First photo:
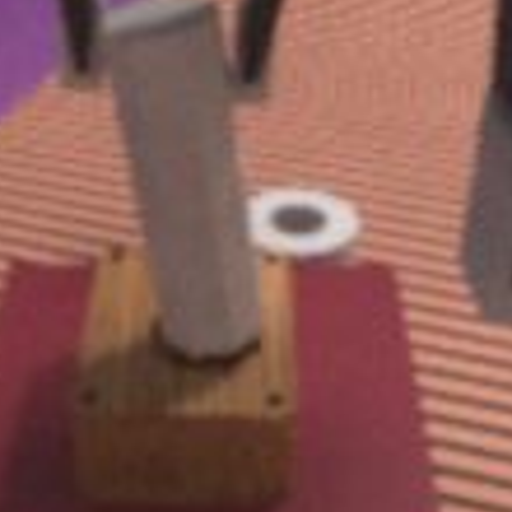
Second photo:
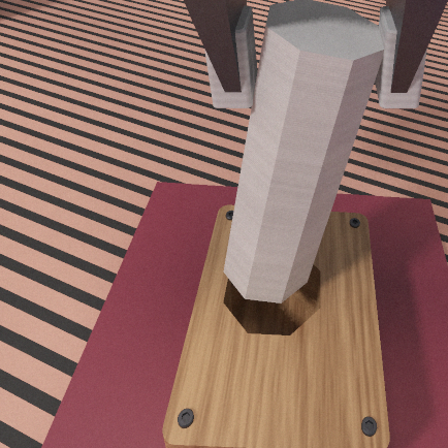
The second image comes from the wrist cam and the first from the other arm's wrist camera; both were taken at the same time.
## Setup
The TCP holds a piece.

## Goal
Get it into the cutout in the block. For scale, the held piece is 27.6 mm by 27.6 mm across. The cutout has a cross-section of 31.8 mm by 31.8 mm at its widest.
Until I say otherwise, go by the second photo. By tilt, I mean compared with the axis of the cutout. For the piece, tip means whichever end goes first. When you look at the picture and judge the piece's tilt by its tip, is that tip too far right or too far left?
The tip is too far left.
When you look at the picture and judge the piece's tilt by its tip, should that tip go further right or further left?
The tip should go further right.
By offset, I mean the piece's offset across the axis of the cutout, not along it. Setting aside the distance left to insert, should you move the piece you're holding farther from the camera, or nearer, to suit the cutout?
Nearer
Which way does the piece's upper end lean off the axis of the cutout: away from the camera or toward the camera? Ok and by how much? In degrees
0°
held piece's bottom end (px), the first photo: (214, 322)
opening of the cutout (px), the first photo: (205, 334)
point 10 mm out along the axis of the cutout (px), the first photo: (204, 306)
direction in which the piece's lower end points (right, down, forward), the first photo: [0.15, 0.84, 0.53]
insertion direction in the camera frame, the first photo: [0.02, 0.84, 0.54]
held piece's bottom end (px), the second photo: (267, 261)
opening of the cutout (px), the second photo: (273, 286)
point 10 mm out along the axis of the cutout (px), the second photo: (274, 268)
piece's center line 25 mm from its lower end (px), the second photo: (279, 212)
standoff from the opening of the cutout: 7.6 mm
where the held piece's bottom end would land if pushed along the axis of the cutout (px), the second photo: (266, 275)
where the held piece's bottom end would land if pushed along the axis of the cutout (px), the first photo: (214, 343)
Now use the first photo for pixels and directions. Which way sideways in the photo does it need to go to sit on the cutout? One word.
left
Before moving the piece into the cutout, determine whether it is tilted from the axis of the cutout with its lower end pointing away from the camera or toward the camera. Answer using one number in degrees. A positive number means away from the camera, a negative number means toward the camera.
0
